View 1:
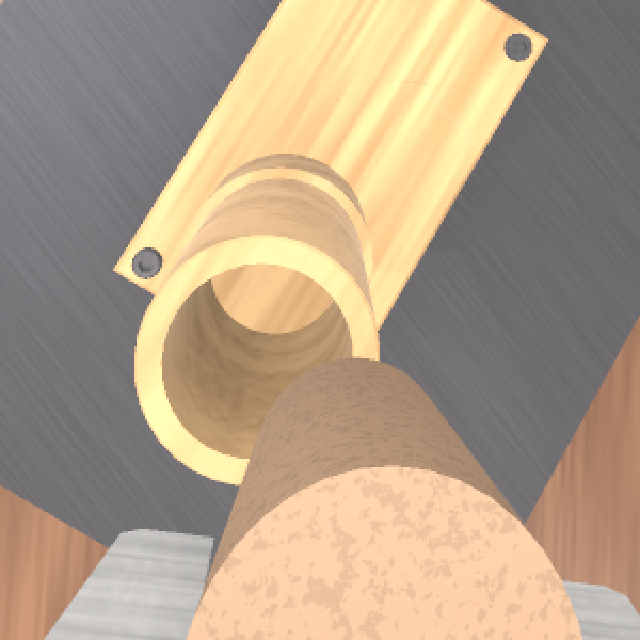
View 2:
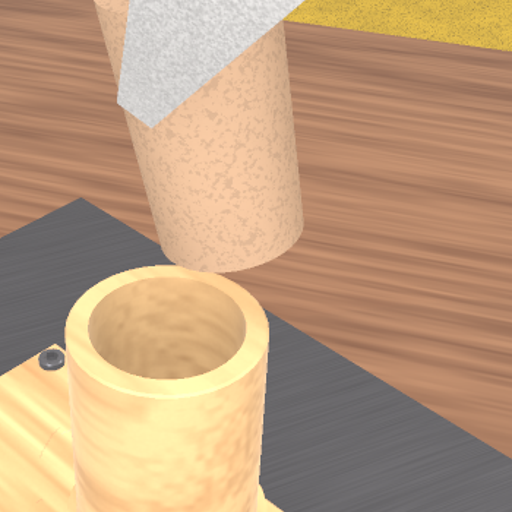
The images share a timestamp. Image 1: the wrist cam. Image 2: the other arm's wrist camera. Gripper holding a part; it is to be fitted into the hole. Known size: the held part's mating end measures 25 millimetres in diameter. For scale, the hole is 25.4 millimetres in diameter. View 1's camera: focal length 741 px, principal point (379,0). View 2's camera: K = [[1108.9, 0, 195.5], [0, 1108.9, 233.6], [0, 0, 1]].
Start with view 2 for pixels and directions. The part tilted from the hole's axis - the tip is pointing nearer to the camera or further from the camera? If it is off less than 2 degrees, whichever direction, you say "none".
nearer
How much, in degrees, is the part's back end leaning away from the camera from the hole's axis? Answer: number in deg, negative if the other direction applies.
2.9
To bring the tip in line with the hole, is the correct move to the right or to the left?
left
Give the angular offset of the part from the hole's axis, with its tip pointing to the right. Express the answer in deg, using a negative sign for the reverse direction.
10.9
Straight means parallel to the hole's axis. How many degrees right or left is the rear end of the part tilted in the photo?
10.9° left.
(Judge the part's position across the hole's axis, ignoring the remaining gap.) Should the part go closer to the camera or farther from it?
Closer
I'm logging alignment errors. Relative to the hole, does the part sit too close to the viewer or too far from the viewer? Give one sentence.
It sits too far from the viewer.
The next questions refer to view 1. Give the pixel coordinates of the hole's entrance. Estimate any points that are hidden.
(258,360)
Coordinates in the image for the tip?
(352,464)
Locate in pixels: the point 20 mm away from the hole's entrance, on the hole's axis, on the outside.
(242,439)
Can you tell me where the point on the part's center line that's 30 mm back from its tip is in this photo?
(371,596)
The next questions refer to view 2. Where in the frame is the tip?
(231,230)
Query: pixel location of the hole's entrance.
(167,325)
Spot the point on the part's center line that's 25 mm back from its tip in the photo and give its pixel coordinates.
(205,91)
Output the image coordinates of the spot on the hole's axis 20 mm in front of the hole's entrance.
(167,222)
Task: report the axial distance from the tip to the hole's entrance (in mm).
12 mm
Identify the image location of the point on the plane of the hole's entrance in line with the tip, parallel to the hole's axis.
(229,287)
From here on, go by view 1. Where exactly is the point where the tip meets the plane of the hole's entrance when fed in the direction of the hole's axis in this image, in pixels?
(348,416)
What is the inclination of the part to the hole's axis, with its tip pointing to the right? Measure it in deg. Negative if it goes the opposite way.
0.0
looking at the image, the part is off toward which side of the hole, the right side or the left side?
the right side
